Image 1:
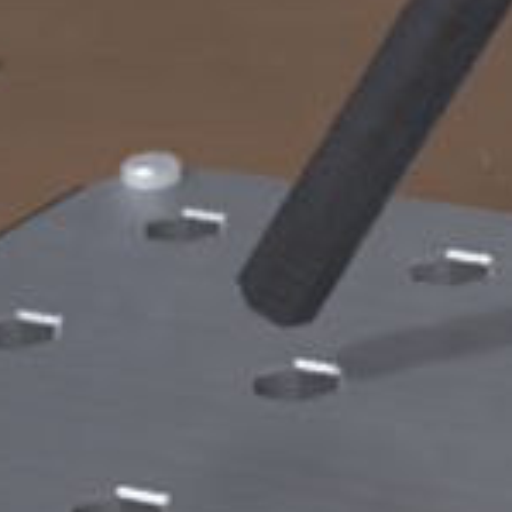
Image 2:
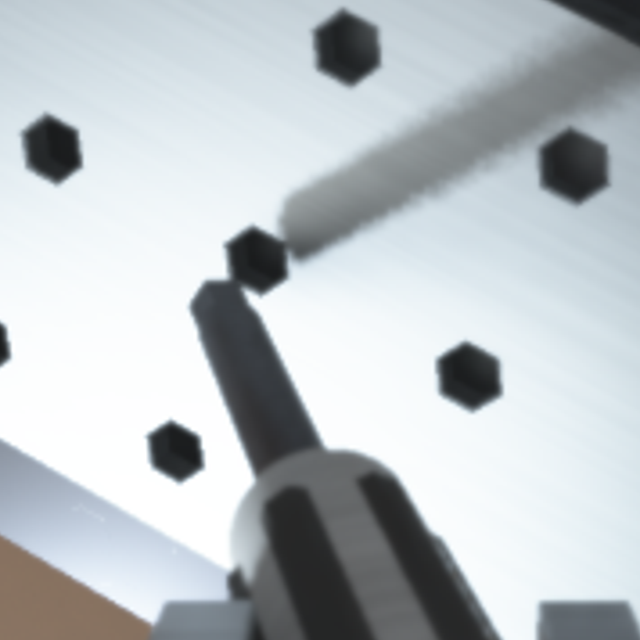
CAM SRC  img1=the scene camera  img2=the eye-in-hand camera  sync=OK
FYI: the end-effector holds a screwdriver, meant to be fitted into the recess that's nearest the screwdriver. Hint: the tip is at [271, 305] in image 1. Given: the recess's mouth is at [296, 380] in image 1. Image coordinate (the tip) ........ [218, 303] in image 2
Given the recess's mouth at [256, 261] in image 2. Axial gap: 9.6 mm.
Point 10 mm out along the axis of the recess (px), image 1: [291, 287]
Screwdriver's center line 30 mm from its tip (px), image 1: [422, 62]
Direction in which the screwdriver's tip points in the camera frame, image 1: [-0.50, 0.79, 0.35]
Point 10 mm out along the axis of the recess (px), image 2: [228, 279]
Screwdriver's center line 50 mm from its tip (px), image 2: [290, 465]
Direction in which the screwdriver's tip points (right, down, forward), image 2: [-0.26, -0.35, 0.90]
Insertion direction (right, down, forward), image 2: [0.29, -0.28, 0.92]
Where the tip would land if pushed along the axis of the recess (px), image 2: [246, 285]
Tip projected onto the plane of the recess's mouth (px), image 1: [276, 395]
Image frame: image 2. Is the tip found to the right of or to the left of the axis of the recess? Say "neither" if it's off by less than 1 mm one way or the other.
Left
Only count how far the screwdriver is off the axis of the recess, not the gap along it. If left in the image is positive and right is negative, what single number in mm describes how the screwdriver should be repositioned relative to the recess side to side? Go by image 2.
-2 mm
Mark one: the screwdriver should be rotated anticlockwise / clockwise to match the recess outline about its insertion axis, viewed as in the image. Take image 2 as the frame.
clockwise
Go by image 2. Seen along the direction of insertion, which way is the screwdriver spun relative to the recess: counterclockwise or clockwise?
It's spun counterclockwise.
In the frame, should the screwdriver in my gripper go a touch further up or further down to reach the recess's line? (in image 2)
up
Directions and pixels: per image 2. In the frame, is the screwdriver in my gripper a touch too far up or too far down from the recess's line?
down
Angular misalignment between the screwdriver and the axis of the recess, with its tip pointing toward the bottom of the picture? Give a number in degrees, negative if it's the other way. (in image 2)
-4
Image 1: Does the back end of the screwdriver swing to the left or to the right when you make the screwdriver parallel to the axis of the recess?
Left
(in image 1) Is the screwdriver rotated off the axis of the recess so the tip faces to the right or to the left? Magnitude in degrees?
Left, 31°
